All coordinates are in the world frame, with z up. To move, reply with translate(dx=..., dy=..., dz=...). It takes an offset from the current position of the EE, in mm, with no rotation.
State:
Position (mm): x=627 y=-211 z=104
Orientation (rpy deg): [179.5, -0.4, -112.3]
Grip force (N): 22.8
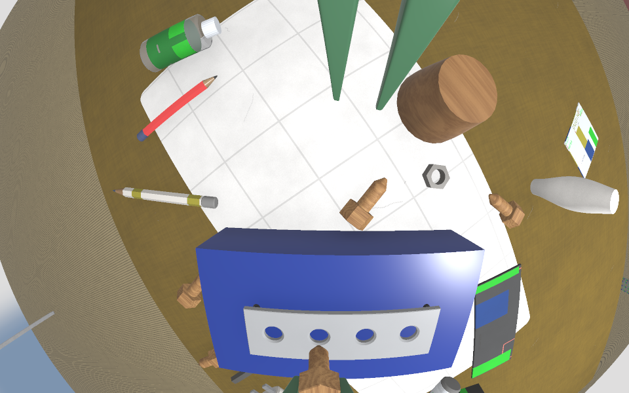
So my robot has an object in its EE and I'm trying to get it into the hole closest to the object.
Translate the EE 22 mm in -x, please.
translate(dx=-22, dy=0, dz=0)

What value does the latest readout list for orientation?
[179.5, -0.4, -112.3]
